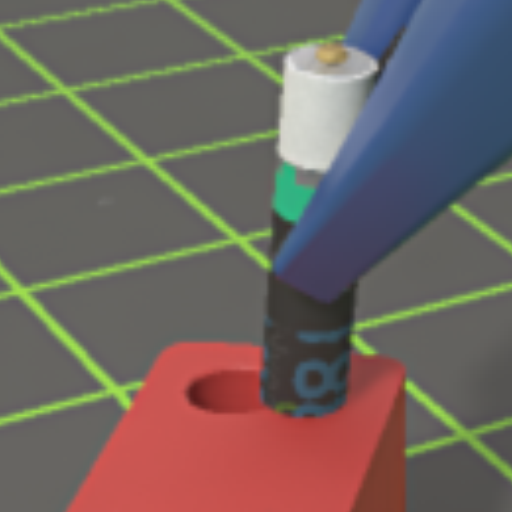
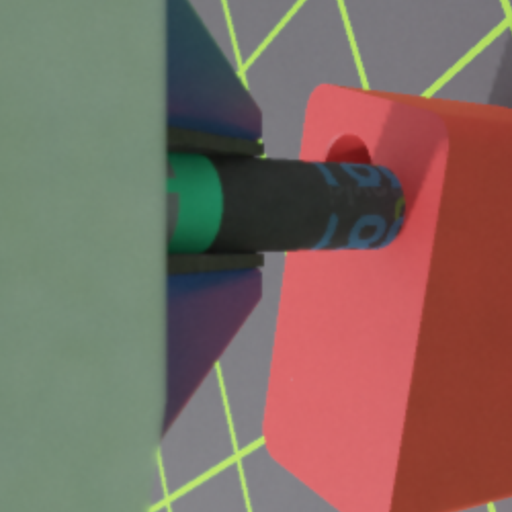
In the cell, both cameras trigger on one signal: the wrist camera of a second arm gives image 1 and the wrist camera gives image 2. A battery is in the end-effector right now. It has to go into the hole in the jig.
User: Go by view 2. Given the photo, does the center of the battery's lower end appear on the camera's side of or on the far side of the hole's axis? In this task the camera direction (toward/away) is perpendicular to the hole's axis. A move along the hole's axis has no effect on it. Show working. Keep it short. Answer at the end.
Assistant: View 2: leading end at (378, 207), hole at (344, 177)
View 1: leading end at (303, 398), hole at (235, 389)
Let g be the gap along the axis, d the offset away from view 2's camera, and s the offset downward in view 2
s ≈ 3.6 mm
In view 2 it looks -4.3 mm out along the axis: 0.82 g + 0.57 d - 0.01 s = -4.3
In view 1 it looks 8.0 mm across the axis (right is positive): -1.0 d - 0.06 s = 8.0
Solving: g = 0.5 mm, d = -8.2 mm
Final answer: camera's side
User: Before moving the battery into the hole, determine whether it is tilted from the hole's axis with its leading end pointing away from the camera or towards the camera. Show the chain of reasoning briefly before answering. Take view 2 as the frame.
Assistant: If it were straight, the battery would be seen about 53° from end-on
It's seen about 49° from end-on
Its rear end leans 53 - 49 = 4° towards the camera, so its leading end points away from the camera
Final answer: away
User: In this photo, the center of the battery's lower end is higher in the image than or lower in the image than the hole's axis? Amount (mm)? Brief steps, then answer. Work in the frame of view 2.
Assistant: Leading end at (378, 207), hole at (344, 177)
Gap along the axis ≈ 0.5 mm
Pushed straight in, it lands at (382, 207)
Its miss has a component of 28.6 px down in the image
Scale that way ≈ 7.83 px/mm
Offset = 28.6 / 7.83 = 3.7 mm
Final answer: lower, 3.7 mm
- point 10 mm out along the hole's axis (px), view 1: (233, 315)
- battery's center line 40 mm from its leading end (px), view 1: (329, 91)
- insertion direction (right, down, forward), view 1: [-0.04, 0.94, 0.34]
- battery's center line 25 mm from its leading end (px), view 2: (197, 203)
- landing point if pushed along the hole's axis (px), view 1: (303, 402)
